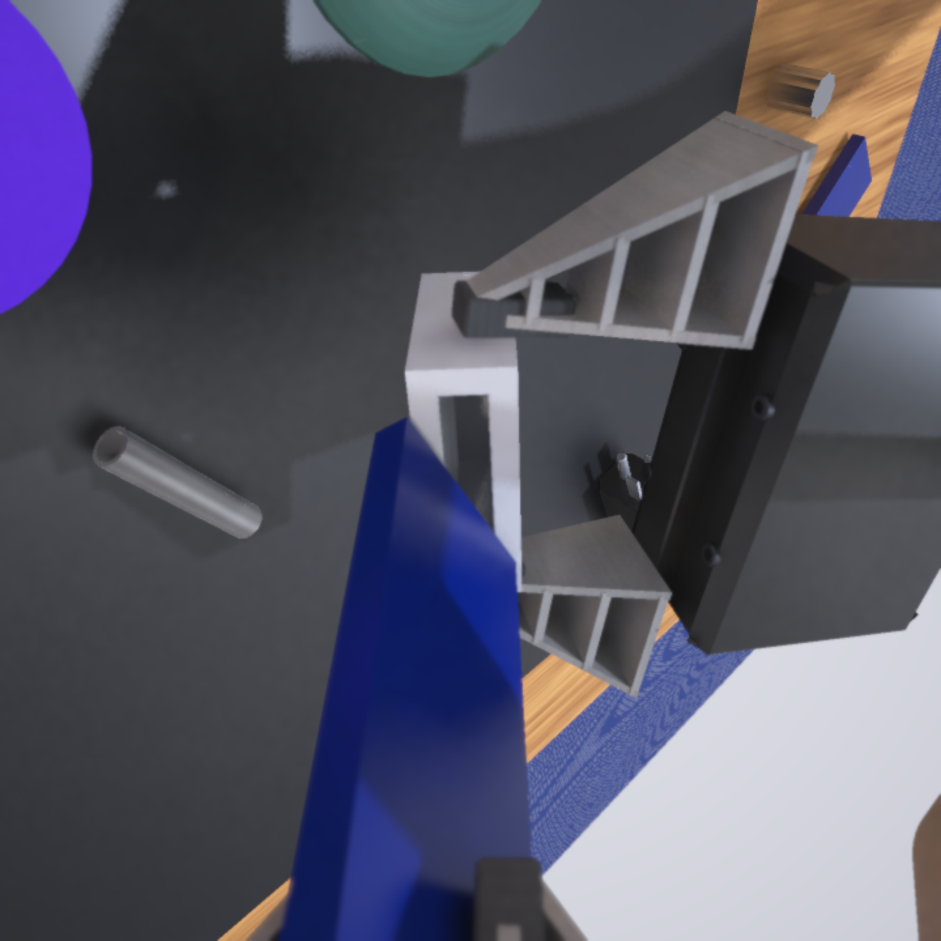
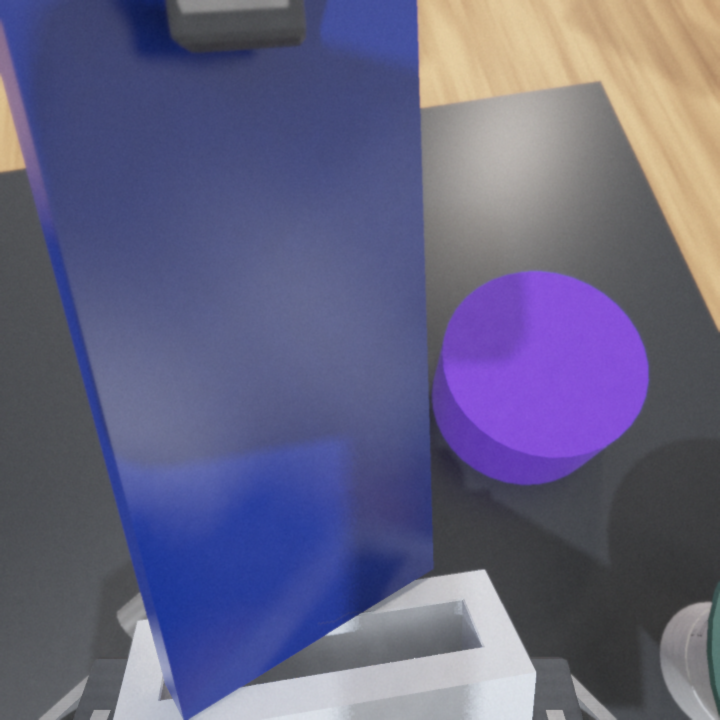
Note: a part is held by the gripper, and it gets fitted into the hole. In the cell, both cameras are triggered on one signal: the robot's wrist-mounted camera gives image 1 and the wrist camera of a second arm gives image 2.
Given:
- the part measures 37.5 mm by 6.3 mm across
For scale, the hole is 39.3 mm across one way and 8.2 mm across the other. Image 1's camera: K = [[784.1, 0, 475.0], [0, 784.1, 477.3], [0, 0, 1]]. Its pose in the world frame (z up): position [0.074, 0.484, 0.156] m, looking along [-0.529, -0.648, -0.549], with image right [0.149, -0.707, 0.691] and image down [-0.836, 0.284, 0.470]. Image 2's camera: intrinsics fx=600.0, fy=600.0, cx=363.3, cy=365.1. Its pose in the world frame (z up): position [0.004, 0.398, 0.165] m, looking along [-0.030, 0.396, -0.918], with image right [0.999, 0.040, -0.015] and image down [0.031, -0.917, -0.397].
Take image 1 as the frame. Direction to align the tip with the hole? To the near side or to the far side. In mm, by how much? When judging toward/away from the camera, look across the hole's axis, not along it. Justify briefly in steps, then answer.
Image 1: tip at (450, 500), hole at (469, 492)
Image 2: tip at (312, 622), hole at (323, 644)
Let g be the gap along the axis, d the offset away from image 1's camera, and s the offset to the right in image 1
s ≈ -3.3 mm
In image 1 it looks 1.5 mm out along the axis: 0.6 g + 0.8 d + 0.02 s = 1.5
In image 2 it looks -1.3 mm across the axis (right is positive): -1.0 d - 0.07 s = -1.3
Solving: g = 0.6 mm, d = 1.5 mm
Final answer: 1.5 mm to the near side
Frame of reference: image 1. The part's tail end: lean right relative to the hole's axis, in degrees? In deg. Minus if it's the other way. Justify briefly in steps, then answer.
Tip at (450, 500)
50 mm back along its center line: (438, 747)
If it were straight, that would be at (436, 741)
The difference has a component of 2.3 px right
At about 7.91 px/mm, that's 2.3 / 7.91 = 0.3 mm
Its tail end leans asin(0.3 / 50) = 0° that way
Final answer: 0
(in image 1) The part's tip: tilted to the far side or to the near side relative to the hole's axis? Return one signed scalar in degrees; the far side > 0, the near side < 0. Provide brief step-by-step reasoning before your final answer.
Tip at (450, 500)
50 mm back along its center line: (438, 747)
If it were straight, that would be at (436, 741)
The difference has a component of 6.1 px to the far side
At about 4.85 px/mm, that's 6.1 / 4.85 = 1.3 mm
Its tail end leans asin(1.3 / 50) = 1° that way, so its tip points to the near side
Final answer: -1
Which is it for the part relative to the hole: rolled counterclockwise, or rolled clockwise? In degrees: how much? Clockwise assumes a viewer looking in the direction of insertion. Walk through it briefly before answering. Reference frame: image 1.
Across its tip, its midline runs from (434, 507) to (465, 493)
Matched to the hole, that would run from (432, 501) to (467, 499)
So it's rolled about 27° counterclockwise
Final answer: 27 deg counterclockwise
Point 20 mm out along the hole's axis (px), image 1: (467, 568)
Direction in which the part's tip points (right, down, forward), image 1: [0.00, -0.60, 0.80]
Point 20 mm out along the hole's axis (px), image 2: (312, 514)
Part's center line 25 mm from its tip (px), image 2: (290, 459)
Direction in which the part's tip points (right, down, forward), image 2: [0.07, 0.92, 0.38]
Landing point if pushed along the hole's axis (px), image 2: (312, 625)
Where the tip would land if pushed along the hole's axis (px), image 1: (450, 498)
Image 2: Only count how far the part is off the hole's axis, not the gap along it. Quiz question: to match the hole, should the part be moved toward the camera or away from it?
Toward it
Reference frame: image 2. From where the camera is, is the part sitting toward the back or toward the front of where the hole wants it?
back
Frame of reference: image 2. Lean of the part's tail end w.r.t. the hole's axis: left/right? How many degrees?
1 deg left
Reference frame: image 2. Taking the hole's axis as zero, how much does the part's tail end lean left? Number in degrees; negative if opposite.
1
